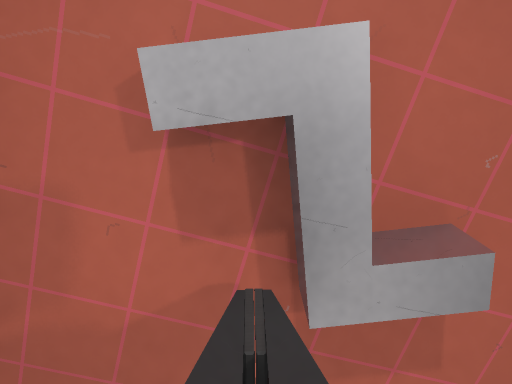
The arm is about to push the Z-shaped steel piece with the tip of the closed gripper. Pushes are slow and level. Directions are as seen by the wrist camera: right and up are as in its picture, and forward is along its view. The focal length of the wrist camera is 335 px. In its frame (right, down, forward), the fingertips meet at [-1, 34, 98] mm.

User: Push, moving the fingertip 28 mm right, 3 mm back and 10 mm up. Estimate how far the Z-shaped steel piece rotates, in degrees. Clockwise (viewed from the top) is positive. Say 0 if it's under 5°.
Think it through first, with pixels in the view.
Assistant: The push goes from [254, 307] to [353, 275].
In the view, it goes mostly right.
The center of mass is at [326, 184]. Projected to the push's height, it's at [330, 189].
The push's line passes below the center of mass.
Pushing right, below the center of mass, turns it counterclockwise.
Answer: -21
